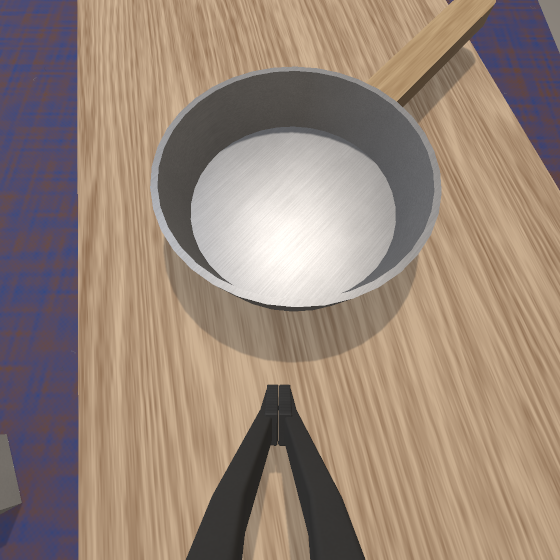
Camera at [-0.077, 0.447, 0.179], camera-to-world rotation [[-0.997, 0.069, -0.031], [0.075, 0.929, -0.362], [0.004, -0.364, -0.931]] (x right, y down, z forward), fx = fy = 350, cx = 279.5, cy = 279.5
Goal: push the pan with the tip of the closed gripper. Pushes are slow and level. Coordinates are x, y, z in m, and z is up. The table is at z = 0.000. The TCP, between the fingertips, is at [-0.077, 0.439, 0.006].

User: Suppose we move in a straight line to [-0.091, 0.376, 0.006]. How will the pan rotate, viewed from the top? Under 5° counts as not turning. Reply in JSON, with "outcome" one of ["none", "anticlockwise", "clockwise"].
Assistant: {"outcome": "none"}

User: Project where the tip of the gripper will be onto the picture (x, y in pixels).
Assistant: [295, 272]

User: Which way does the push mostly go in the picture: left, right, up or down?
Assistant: up
